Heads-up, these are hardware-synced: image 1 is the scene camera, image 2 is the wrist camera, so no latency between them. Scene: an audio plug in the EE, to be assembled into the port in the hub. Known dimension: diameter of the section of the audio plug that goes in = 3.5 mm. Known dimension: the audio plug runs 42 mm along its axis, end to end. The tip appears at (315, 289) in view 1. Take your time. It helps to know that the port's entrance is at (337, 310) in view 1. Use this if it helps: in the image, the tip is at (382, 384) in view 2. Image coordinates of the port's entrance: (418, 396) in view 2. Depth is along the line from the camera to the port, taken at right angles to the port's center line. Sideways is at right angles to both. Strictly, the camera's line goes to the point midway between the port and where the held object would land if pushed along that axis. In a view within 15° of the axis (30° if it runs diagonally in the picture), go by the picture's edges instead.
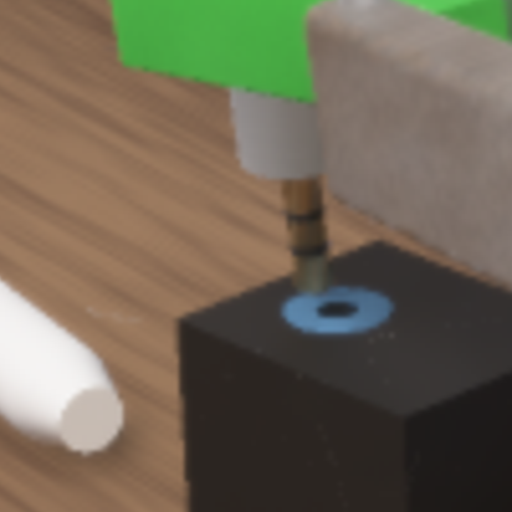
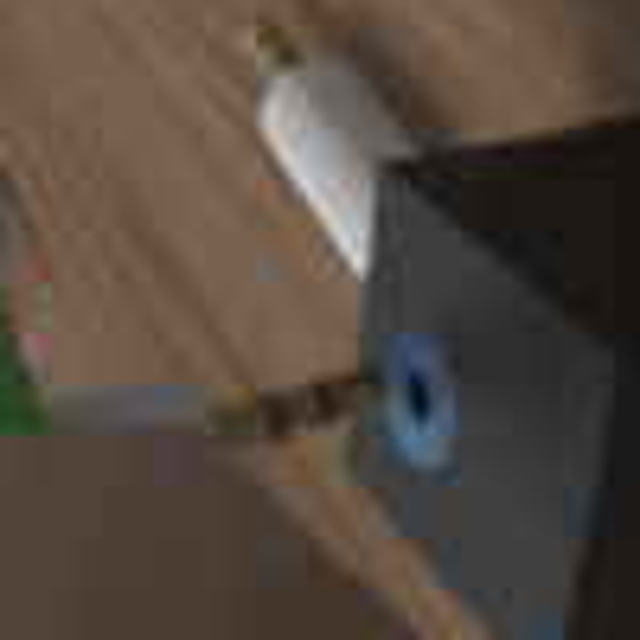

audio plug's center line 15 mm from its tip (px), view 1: (295, 142)
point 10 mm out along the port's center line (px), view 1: (332, 208)
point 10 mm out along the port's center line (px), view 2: (279, 424)
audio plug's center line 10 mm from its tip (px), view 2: (244, 425)
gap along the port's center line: 1.3 mm
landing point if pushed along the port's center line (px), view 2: (400, 380)
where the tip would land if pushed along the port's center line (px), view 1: (316, 302)
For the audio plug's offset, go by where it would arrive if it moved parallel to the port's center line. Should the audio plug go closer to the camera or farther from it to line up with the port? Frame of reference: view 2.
Closer
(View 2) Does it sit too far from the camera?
Yes.
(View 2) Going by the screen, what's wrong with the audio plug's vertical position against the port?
It's high
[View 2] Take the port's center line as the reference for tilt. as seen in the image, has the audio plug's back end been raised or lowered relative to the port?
it's been lowered.
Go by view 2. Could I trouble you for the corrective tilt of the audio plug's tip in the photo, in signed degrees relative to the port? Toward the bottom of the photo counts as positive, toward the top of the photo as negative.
+6°
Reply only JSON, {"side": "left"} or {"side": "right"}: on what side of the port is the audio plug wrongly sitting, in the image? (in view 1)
{"side": "left"}
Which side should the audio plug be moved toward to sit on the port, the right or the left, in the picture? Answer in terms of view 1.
right
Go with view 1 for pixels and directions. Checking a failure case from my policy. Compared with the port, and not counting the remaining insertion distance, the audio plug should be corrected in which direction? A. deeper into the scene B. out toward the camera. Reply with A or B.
B
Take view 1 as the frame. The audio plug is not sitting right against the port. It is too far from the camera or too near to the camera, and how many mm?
Too far from the camera, by 1.9 mm.
